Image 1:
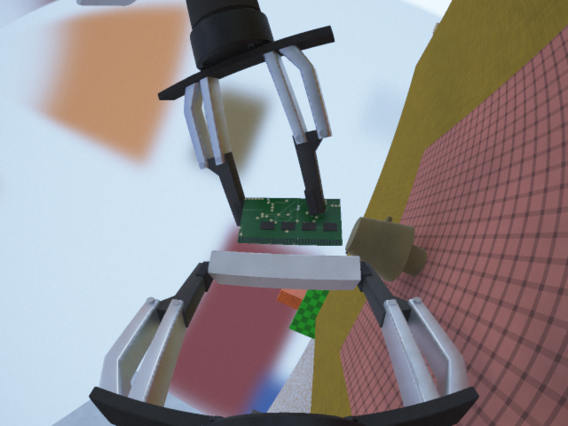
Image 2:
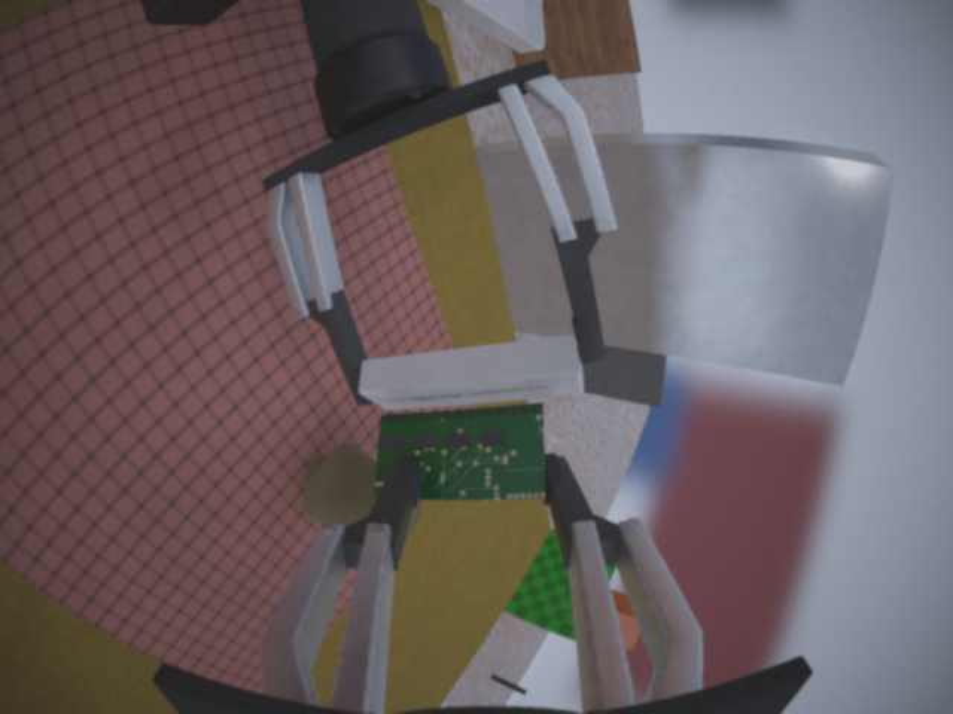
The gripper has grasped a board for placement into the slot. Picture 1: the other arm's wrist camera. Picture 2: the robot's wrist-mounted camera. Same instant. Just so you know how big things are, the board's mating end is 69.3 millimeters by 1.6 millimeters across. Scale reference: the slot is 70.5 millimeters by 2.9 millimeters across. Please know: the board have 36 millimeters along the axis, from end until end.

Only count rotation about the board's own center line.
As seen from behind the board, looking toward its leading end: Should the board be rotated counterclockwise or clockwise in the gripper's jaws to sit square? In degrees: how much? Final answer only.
clockwise, 17°

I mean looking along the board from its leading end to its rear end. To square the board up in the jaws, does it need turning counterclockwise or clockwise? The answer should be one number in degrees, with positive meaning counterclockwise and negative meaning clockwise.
17

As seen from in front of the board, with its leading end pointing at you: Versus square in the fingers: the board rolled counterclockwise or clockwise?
clockwise
